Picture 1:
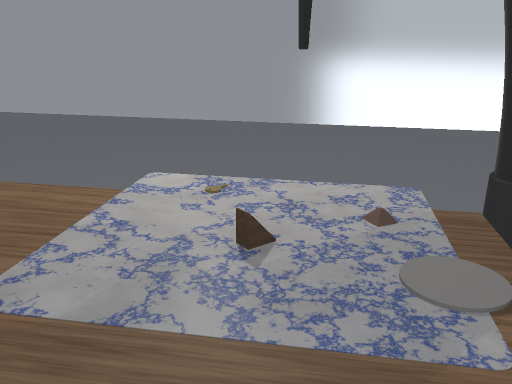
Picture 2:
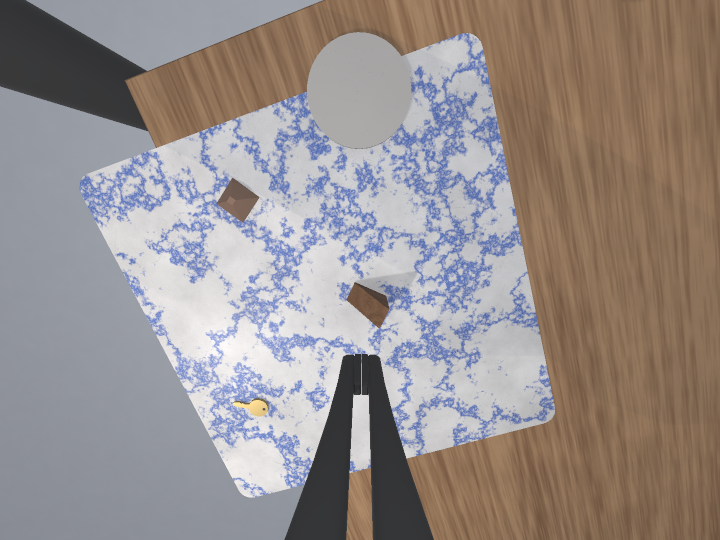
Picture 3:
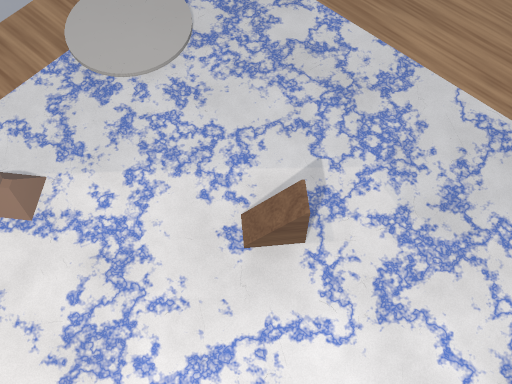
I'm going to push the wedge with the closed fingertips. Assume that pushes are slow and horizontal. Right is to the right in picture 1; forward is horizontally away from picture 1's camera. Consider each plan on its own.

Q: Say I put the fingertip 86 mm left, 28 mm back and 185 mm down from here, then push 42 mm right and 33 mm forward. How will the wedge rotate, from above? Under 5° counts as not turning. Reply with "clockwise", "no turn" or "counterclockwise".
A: counterclockwise

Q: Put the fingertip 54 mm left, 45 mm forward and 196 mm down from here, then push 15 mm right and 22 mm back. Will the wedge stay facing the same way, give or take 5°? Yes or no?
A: No

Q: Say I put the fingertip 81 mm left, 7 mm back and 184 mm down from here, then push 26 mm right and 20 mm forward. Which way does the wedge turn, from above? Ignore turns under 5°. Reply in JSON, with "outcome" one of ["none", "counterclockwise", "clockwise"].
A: {"outcome": "clockwise"}

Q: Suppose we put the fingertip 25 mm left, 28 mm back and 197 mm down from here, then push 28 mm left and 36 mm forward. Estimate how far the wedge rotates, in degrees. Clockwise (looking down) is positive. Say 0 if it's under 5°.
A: 20

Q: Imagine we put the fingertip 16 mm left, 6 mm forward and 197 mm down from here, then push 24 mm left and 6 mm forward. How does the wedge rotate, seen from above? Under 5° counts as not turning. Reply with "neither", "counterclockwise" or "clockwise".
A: counterclockwise

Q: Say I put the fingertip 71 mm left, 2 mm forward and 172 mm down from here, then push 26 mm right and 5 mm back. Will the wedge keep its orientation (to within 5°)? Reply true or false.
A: false

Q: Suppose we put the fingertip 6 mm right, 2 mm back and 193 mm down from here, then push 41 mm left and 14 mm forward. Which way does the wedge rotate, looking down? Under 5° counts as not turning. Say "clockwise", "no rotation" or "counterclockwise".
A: counterclockwise
